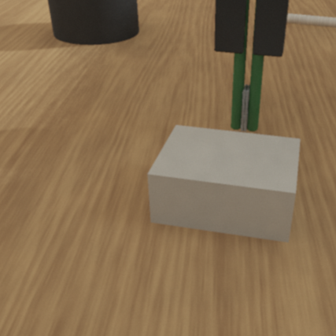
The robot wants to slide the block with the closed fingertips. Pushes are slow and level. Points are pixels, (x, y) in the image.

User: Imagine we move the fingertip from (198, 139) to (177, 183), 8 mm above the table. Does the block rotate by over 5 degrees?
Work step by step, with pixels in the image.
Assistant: In the image, it goes mostly down.
The center of mass is at (227, 179). Projected to the push's height, it's at (227, 189).
The push's line passes left of the center of mass.
Pushing down, left of the center of mass, turns it counterclockwise.
Answer: Yes
